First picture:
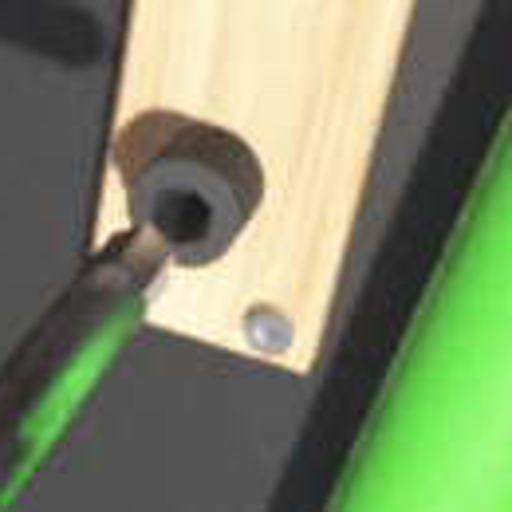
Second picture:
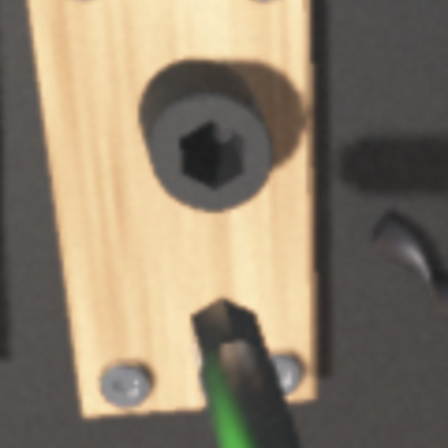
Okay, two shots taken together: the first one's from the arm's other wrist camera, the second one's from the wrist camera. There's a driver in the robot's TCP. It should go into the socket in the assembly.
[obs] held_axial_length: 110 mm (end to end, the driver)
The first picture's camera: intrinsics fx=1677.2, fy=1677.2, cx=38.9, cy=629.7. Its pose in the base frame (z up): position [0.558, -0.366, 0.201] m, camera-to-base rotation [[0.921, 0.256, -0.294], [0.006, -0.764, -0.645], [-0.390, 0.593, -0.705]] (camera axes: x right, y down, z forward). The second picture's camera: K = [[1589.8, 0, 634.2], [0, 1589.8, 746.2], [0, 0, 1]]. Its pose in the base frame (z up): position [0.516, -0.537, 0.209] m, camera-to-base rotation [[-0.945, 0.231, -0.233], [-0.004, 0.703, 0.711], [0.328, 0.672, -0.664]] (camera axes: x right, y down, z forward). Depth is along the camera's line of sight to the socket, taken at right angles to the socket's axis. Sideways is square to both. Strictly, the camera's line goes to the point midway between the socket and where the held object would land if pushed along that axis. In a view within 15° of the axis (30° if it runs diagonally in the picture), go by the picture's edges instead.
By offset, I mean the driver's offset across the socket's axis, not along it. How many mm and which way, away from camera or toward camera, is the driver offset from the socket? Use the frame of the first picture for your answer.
8.5 mm toward the camera.
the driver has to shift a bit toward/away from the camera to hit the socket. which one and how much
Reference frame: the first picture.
away, 8.5 mm
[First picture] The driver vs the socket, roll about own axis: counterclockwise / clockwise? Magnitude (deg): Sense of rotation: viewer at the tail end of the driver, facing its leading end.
0°
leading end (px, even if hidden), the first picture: (142, 256)
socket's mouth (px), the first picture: (181, 215)
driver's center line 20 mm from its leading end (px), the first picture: (70, 348)
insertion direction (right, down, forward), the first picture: [0.39, -0.59, 0.71]
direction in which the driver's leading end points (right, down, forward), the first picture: [0.39, -0.59, 0.71]
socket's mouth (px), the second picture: (212, 155)
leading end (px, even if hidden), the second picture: (223, 328)
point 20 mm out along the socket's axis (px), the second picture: (241, 236)
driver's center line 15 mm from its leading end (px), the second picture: (245, 403)
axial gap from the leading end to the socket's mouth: 24.8 mm
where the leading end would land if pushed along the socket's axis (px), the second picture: (190, 222)
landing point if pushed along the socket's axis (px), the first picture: (218, 161)
